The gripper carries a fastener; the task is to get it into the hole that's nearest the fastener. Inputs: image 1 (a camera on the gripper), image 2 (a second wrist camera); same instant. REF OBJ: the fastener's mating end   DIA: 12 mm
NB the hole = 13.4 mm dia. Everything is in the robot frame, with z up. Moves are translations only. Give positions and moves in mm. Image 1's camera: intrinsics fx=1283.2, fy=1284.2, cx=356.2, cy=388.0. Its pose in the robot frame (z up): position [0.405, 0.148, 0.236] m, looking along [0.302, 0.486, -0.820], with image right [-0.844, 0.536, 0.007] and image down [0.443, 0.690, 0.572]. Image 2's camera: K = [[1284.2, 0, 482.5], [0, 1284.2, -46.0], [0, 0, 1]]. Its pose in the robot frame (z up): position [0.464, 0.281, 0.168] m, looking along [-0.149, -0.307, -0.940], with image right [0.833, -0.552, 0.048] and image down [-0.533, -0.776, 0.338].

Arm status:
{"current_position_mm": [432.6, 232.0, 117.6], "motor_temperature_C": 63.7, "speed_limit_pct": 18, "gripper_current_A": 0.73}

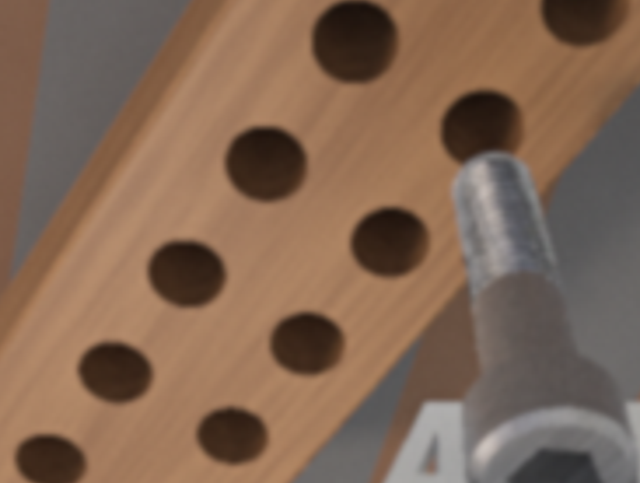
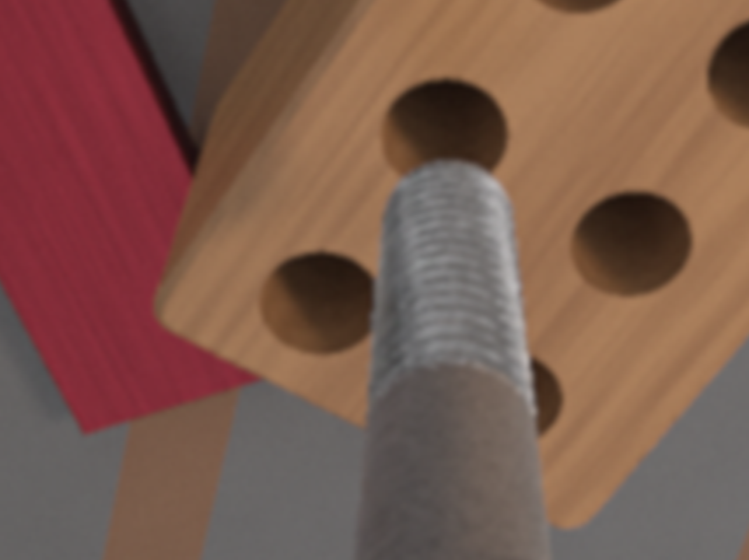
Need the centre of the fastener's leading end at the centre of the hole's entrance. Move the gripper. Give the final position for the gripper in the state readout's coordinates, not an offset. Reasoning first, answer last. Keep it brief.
Now at [432.6, 232.0, 117.6]
Move by [-0.6, -1.0, -17.9]
x: 432.6 - 0.6 = 432.0
y: 232.0 - 1.0 = 231.0
z: 117.6 - 17.9 = 99.7
Answer: [432.0, 231.0, 99.7]

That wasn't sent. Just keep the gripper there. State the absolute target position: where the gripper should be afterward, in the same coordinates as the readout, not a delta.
[432.6, 232.0, 117.6]
